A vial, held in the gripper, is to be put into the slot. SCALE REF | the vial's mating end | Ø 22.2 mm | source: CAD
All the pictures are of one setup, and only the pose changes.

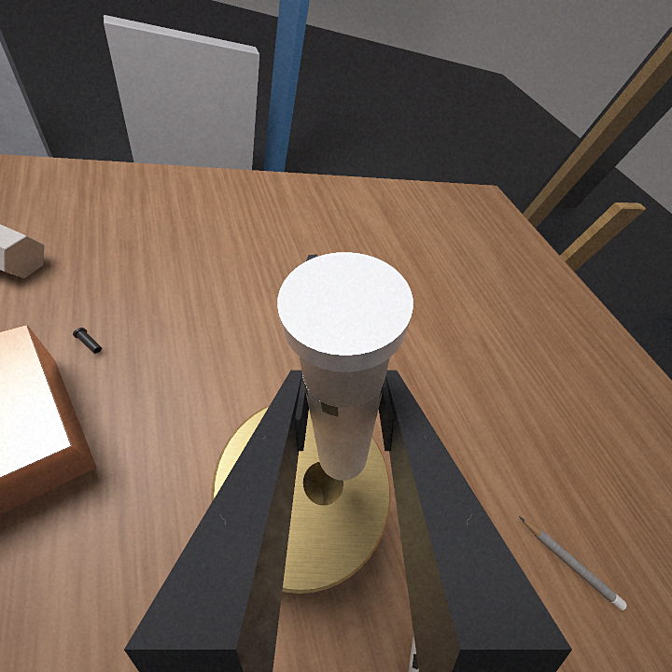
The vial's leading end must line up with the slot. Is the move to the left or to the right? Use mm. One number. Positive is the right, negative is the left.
1
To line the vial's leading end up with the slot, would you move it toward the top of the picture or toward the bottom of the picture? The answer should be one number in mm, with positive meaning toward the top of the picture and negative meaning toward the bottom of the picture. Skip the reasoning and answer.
-3
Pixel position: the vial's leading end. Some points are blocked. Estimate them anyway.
(342, 455)
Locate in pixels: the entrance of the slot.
(323, 482)

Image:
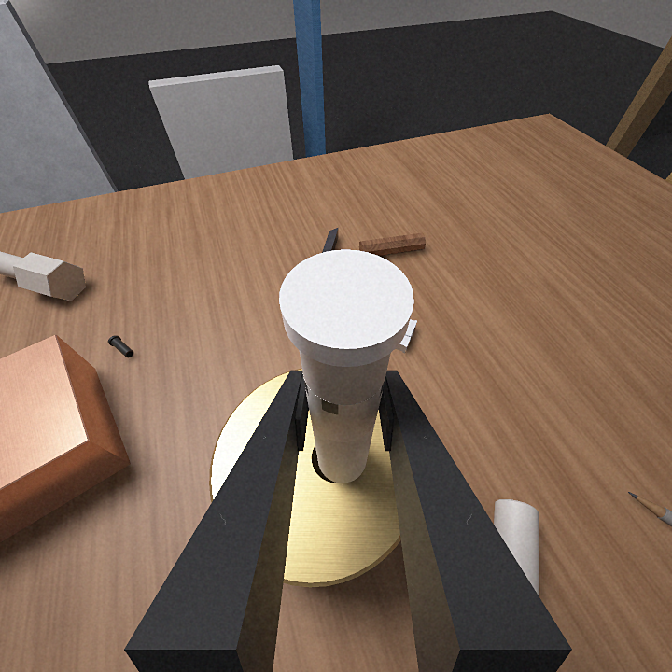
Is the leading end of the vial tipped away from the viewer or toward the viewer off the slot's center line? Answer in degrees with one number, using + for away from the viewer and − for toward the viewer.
0
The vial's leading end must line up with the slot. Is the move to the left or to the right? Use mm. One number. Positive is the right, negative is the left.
-3
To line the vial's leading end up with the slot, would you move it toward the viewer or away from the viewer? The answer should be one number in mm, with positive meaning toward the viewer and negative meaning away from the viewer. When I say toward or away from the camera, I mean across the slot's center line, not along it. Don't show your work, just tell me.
-1
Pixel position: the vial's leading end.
(342, 458)
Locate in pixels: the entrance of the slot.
(336, 456)

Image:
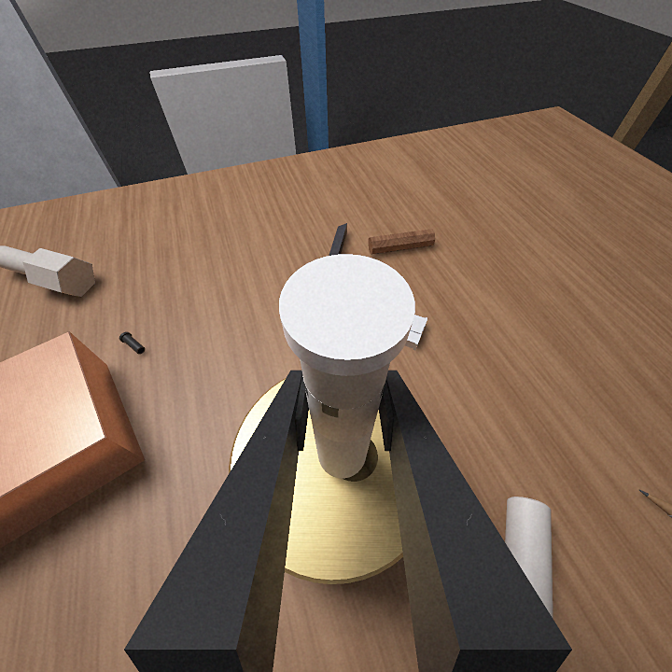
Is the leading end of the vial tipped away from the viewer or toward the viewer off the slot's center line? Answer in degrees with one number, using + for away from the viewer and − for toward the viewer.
1
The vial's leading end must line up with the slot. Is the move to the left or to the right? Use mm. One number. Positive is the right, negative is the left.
5
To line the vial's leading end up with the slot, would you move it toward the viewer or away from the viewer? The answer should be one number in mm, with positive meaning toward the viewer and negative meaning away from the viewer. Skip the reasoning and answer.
0
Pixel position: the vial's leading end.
(341, 453)
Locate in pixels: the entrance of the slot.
(353, 455)
